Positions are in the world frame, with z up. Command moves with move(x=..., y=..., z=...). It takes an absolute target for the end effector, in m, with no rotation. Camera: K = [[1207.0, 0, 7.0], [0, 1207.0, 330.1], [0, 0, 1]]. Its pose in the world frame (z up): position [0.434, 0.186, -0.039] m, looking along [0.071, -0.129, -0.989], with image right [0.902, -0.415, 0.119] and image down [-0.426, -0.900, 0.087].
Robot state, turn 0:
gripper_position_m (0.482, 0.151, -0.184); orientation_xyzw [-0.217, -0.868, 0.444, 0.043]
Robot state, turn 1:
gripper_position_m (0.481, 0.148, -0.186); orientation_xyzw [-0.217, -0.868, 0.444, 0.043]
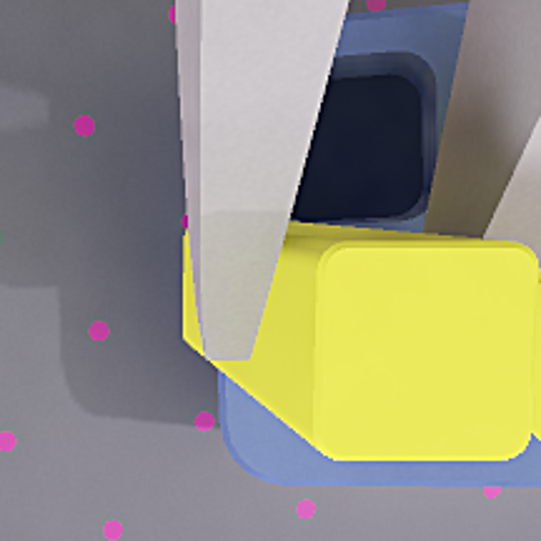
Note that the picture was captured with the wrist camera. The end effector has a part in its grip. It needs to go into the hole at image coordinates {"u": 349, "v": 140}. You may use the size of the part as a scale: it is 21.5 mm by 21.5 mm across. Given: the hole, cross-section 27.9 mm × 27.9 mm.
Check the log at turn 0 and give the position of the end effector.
(0.482, 0.151, -0.184)
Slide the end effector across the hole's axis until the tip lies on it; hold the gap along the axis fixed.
move(x=0.505, y=0.164, z=-0.179)
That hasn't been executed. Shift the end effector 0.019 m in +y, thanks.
move(x=0.481, y=0.167, z=-0.186)
